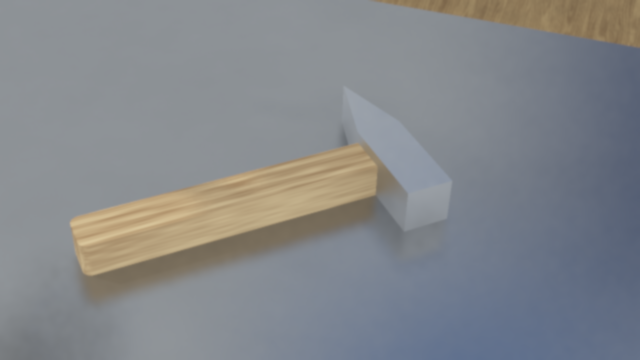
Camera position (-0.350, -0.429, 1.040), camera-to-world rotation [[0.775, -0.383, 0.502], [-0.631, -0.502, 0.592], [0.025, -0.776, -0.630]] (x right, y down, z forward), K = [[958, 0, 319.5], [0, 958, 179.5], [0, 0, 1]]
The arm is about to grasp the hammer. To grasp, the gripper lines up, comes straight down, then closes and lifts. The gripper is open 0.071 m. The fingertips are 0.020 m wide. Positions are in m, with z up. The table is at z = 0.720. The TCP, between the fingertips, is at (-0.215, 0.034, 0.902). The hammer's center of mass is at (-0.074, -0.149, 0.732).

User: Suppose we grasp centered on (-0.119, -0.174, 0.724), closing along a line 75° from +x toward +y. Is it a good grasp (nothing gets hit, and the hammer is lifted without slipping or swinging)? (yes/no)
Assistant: no
